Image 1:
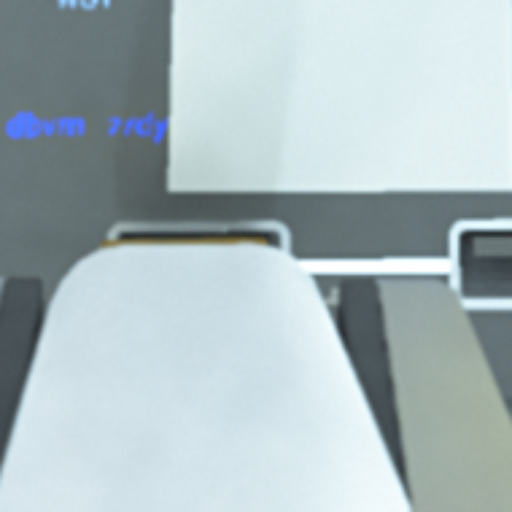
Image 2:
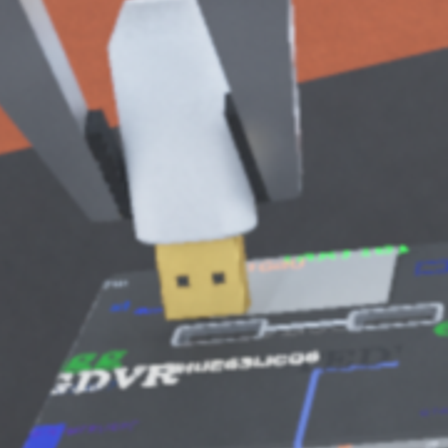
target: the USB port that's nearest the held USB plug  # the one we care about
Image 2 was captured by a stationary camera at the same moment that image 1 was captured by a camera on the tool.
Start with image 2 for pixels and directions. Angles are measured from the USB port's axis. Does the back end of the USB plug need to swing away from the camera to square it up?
No
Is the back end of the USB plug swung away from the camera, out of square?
Yes
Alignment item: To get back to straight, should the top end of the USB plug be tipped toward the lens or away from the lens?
The top end should be tipped 9° toward the lens.
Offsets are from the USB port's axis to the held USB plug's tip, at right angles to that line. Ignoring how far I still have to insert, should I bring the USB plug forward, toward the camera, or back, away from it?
I should bring it forward.
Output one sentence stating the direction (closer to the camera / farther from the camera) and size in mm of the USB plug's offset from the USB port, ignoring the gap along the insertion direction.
The USB plug is 1.0 mm farther from the camera.
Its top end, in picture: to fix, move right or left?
left
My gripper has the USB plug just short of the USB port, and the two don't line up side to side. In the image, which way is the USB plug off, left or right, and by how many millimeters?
Left, 0.9 mm
